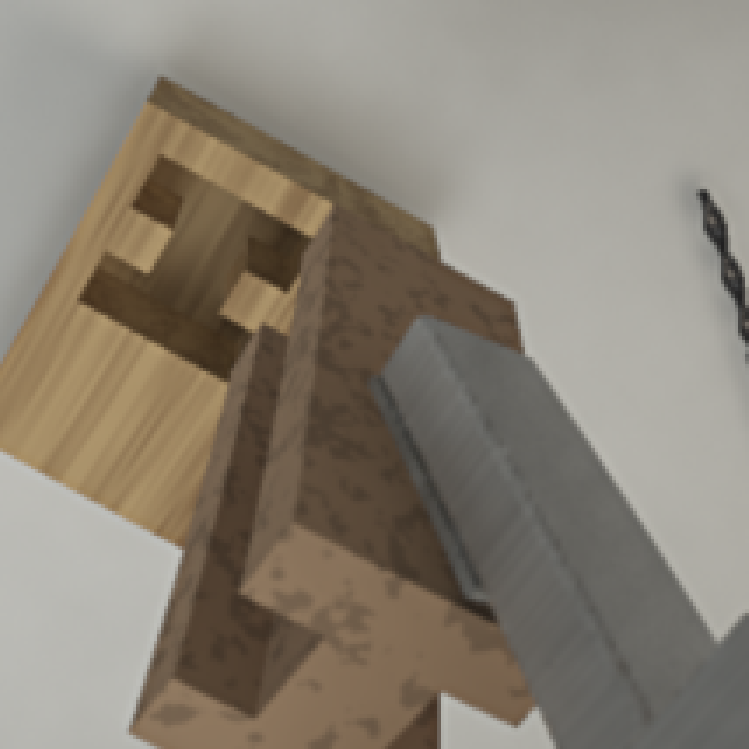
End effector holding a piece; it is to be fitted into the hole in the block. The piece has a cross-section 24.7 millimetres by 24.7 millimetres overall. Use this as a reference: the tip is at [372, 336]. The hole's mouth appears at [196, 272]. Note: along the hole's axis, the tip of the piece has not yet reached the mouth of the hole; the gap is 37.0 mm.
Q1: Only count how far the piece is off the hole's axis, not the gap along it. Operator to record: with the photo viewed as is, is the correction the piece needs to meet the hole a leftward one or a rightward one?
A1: Leftward

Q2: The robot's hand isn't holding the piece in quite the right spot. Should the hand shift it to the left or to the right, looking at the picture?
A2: It should shift it to the left.

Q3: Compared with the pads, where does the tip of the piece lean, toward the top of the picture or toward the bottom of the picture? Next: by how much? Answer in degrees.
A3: 3° up

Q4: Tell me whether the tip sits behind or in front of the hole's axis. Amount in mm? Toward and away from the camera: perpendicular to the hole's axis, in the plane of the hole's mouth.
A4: 8.3 mm in front

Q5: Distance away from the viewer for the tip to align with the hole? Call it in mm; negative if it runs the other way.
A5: 8.3

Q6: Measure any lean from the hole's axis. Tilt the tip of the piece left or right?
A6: Left

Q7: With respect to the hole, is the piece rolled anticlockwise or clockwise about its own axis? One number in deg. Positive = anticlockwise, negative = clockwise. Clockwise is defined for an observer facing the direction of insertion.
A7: 1

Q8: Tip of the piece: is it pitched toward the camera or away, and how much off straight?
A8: Toward, 2°
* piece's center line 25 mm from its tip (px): [367, 444]
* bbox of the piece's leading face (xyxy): [243, 205, 502, 457]
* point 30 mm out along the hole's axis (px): [173, 356]
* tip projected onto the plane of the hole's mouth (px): [363, 233]
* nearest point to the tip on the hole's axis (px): [167, 380]
